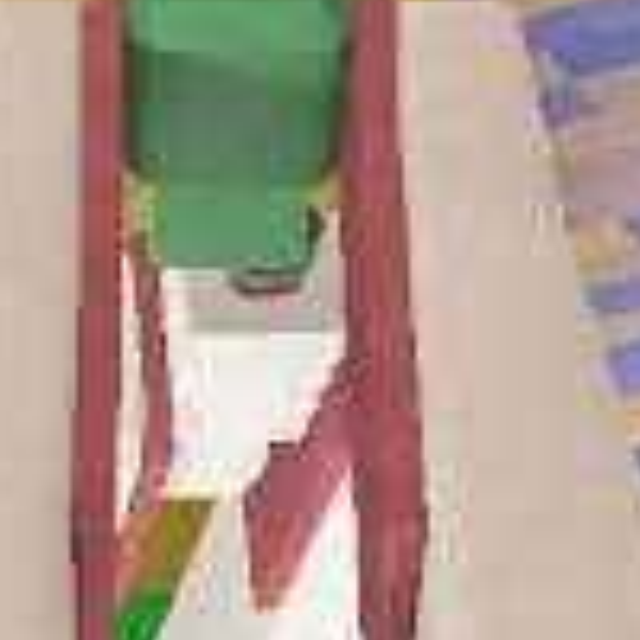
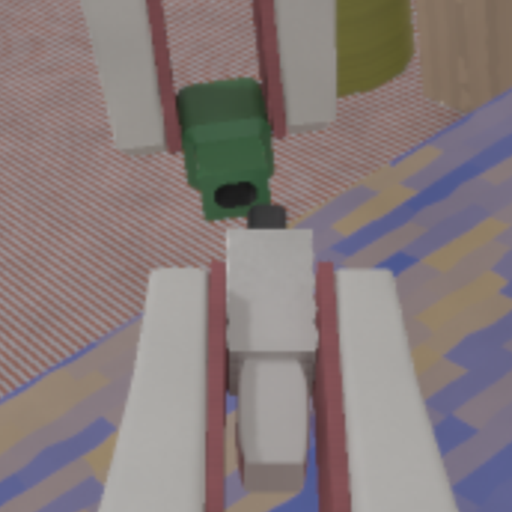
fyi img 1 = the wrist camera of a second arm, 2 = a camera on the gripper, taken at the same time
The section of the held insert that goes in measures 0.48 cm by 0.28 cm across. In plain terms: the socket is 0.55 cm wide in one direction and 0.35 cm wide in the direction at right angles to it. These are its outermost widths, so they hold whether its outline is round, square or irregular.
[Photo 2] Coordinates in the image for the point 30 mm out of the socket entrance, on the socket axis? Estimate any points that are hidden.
[262, 339]

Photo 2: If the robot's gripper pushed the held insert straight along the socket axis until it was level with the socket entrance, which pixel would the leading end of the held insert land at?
[265, 202]

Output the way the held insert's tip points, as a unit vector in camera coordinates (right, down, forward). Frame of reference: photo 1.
[0.09, -0.43, -0.90]

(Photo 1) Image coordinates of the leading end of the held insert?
[284, 223]

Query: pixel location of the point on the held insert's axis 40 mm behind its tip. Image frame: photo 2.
[273, 471]

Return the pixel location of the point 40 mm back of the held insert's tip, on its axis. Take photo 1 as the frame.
[196, 460]

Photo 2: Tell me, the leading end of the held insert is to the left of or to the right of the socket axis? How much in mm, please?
Right, 3.3 mm

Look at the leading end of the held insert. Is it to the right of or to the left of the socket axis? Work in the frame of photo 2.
Right

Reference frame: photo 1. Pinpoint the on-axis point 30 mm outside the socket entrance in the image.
[213, 475]

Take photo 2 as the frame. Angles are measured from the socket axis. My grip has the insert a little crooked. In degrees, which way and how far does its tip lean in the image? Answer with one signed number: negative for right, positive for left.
-6.8°

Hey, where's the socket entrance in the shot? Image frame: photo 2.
[235, 195]

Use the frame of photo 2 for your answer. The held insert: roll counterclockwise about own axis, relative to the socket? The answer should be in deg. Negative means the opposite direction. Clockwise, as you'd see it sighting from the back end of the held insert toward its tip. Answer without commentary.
-6.2

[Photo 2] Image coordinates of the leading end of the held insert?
[267, 212]

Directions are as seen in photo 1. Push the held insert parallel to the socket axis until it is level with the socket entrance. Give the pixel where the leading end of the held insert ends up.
[286, 198]

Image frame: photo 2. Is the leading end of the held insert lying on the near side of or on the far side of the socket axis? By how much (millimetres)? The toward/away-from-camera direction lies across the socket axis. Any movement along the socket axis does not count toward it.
Far side, 1.8 mm

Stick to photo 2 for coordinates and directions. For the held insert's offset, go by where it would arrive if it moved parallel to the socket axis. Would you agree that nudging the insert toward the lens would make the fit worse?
No

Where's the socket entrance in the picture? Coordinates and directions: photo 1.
[226, 220]

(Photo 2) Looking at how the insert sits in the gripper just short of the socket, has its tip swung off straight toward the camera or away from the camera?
Its tip has swung 8.3° toward the camera.

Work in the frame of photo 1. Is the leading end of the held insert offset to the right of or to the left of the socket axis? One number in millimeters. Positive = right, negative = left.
3.3

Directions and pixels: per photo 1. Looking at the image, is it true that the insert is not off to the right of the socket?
No
